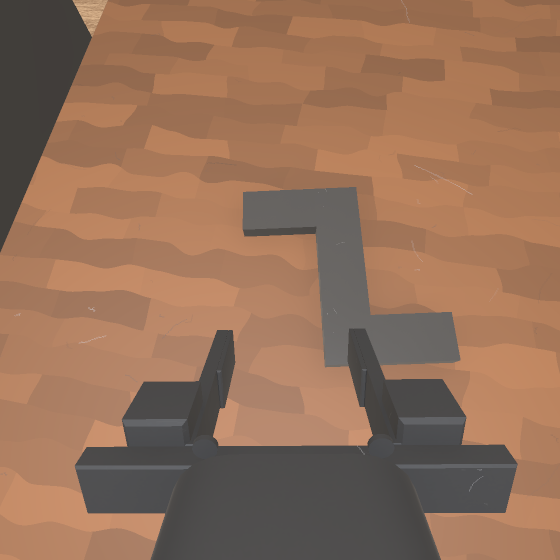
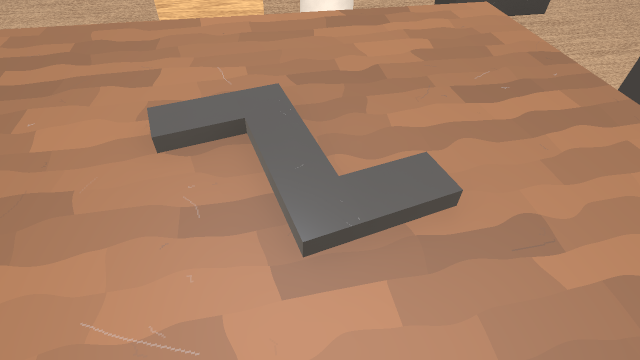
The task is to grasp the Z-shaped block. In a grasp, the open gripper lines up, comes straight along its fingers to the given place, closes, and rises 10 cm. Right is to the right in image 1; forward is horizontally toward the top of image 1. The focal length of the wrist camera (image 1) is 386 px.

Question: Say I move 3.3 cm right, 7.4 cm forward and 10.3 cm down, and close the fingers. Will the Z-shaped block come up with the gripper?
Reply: Yes.

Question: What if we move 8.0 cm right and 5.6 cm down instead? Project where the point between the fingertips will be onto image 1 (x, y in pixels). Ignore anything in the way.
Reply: (460, 365)

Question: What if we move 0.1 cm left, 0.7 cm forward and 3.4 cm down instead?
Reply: (289, 343)

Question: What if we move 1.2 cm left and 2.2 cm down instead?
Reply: (260, 355)

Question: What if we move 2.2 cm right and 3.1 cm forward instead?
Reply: (349, 260)
